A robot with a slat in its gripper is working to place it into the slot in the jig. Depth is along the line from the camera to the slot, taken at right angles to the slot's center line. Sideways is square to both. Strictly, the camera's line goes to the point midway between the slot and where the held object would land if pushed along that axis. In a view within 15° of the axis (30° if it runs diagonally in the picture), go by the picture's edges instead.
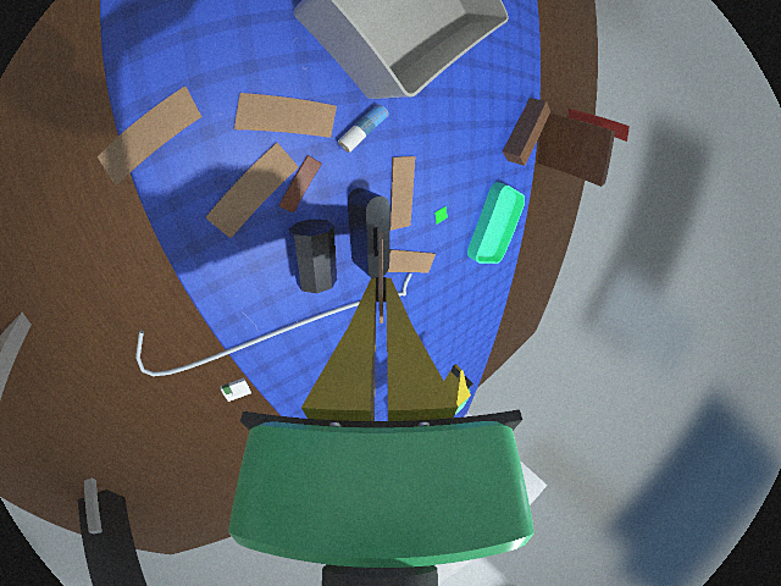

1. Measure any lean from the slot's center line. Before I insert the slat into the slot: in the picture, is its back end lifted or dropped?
Dropped

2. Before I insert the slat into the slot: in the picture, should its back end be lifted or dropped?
Lifted

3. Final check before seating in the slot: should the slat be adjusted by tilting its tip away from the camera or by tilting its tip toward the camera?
It should be adjusted by tilting its tip 25.8° toward the camera.
